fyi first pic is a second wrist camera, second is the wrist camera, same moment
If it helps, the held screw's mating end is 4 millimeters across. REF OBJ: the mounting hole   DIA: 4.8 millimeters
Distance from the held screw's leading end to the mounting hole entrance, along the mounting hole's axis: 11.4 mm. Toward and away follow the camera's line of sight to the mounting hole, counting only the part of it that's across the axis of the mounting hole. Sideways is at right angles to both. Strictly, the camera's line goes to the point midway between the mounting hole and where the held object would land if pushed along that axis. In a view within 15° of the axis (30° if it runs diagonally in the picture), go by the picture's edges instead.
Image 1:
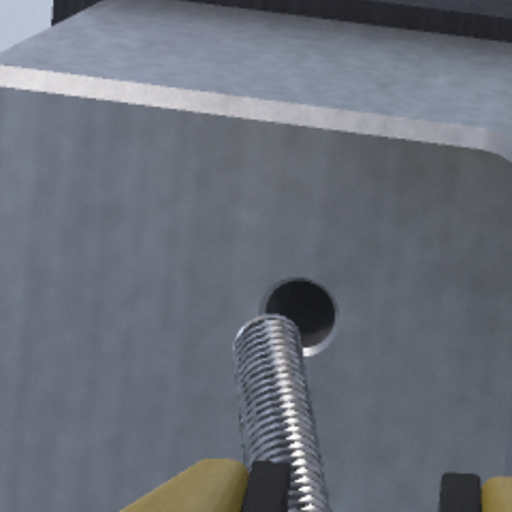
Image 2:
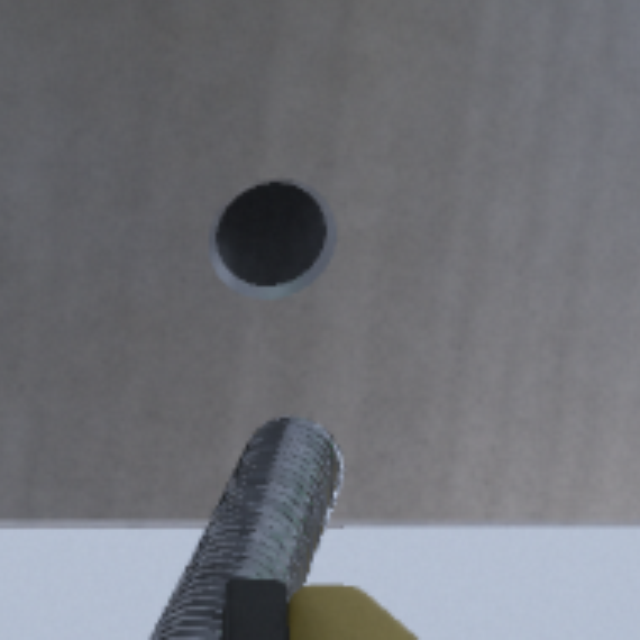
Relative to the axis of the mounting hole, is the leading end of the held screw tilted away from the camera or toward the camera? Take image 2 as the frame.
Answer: away
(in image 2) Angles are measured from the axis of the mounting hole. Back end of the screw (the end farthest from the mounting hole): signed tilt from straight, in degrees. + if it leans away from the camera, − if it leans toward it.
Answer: -15°
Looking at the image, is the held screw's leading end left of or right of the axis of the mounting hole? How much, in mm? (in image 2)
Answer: left, 2 mm
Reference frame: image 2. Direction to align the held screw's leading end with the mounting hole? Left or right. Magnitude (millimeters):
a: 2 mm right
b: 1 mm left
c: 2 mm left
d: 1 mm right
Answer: a
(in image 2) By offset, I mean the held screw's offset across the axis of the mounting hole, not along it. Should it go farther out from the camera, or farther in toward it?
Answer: Farther in toward the camera, 3 mm.
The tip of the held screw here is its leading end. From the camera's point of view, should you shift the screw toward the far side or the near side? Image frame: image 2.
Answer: The near side
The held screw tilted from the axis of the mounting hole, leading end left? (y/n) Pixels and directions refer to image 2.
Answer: no
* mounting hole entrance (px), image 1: [298, 317]
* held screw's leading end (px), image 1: [266, 342]
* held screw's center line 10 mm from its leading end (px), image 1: [281, 455]
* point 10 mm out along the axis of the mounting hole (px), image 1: [260, 388]
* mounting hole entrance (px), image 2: [272, 238]
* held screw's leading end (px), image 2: [294, 465]
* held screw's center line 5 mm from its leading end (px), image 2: [269, 522]
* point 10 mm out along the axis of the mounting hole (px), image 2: [309, 358]
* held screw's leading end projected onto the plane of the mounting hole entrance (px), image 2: [254, 317]
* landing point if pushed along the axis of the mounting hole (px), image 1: [310, 266]
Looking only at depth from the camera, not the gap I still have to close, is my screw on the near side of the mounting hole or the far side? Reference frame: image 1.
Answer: It's on the near side.
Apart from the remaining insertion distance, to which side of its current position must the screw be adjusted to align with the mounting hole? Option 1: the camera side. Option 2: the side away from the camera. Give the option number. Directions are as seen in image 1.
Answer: 2
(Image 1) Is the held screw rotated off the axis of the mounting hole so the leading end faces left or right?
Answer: left
